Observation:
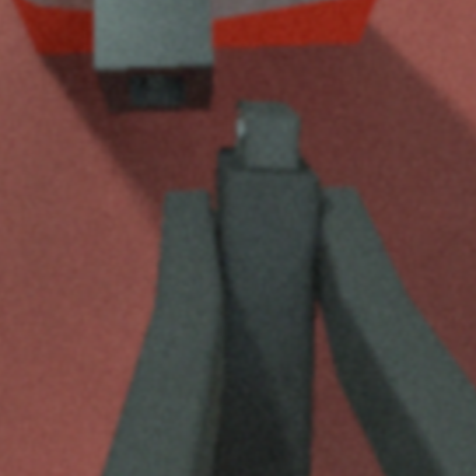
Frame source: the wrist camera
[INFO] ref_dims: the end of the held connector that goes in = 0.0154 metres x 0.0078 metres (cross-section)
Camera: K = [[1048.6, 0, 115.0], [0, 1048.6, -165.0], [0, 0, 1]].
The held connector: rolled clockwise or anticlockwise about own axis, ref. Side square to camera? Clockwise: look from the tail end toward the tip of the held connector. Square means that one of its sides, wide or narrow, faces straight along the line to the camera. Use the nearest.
Clockwise
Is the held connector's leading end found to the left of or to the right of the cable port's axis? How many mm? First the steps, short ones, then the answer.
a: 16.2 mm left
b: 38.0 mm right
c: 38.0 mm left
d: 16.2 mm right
Tip at (267, 108), cable port at (157, 90)
Gap along the axis ≈ 4.3 mm
Pushed straight in, it lands at (264, 79)
Its miss has a component of 108.1 px to the right
Scale that way ≈ 6.68 px/mm
Offset = 108.1 / 6.68 = 16.2 mm
=> d
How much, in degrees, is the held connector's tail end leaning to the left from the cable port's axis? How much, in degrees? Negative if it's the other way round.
6
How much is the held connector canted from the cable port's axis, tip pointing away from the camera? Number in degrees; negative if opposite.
-22
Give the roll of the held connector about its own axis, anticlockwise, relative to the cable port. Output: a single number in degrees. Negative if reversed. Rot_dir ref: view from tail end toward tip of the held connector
-2
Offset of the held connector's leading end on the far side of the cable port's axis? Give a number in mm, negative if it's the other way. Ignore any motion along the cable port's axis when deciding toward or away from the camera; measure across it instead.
-3.6
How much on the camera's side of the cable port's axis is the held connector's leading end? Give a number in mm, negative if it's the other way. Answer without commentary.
3.6
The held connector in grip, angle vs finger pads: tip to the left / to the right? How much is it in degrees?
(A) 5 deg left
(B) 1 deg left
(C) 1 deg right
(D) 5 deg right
D
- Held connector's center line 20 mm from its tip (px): (262, 250)
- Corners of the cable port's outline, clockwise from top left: (126, 76), (184, 74), (185, 103), (132, 105)
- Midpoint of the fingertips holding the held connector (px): (260, 230)
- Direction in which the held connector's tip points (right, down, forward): [0.05, -0.99, 0.12]
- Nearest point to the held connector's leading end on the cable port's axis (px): (158, 118)
